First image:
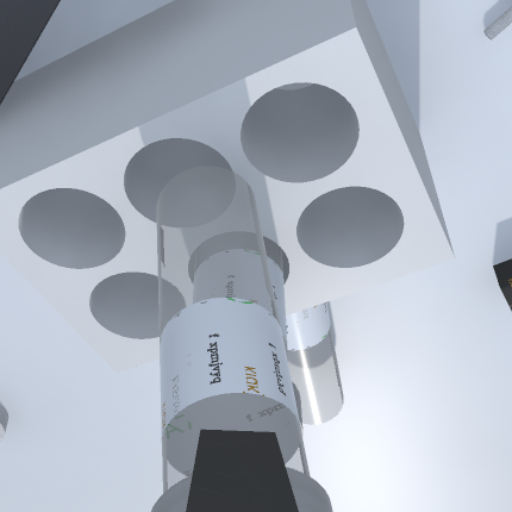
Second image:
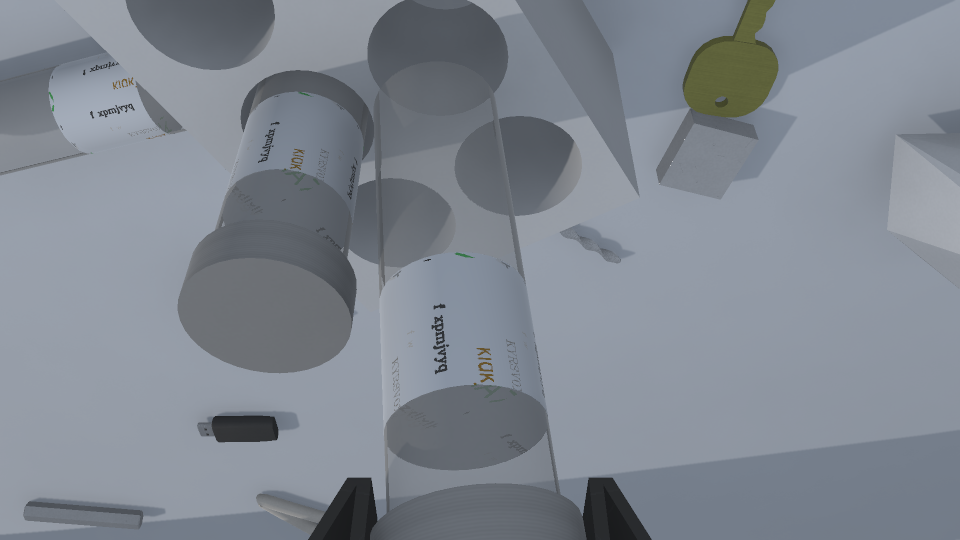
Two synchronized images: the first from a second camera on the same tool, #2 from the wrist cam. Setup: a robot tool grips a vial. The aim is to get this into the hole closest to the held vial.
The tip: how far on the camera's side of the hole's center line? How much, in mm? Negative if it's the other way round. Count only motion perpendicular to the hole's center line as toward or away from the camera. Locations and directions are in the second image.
-7.4

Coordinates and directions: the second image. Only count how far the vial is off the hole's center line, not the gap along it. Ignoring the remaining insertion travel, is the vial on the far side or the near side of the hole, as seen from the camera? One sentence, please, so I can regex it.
It is on the far side.

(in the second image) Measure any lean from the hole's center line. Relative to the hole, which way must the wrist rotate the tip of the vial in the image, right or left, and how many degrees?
Right, 6 degrees

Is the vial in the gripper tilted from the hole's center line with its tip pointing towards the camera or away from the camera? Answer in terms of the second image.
Towards

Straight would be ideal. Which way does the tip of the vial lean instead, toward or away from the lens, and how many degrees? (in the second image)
Toward the lens, 4°
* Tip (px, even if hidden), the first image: (206, 207)
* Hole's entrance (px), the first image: (179, 185)
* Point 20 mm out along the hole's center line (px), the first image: (175, 234)
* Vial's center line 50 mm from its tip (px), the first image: (220, 337)
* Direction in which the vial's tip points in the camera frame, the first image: [-0.08, -0.64, 0.77]
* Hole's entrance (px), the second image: (437, 58)
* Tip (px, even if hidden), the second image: (434, 108)
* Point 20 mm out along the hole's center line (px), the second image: (434, 113)
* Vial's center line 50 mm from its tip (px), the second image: (452, 290)
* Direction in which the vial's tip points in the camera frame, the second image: [-0.10, -0.76, 0.65]
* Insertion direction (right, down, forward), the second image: [0.00, -0.70, 0.71]
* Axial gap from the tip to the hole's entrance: 7.9 mm
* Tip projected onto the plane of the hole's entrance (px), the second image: (436, 87)
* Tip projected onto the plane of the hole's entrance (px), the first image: (207, 188)
